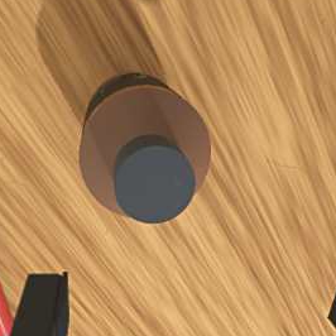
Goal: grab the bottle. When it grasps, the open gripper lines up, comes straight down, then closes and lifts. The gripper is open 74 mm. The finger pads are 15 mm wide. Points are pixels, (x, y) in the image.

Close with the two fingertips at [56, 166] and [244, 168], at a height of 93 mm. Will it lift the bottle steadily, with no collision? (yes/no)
yes
